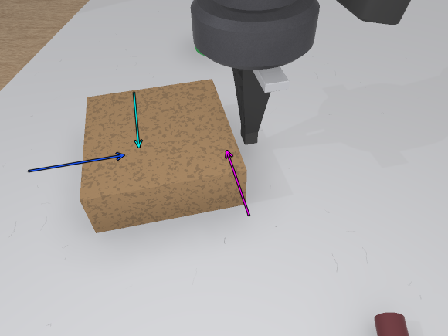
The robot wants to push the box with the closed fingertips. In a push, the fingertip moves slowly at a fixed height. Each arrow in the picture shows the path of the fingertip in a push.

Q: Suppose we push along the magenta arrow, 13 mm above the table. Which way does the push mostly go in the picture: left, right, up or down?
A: up

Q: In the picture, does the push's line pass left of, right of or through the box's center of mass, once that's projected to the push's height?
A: Right of it

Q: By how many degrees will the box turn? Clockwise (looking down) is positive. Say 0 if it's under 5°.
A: -28
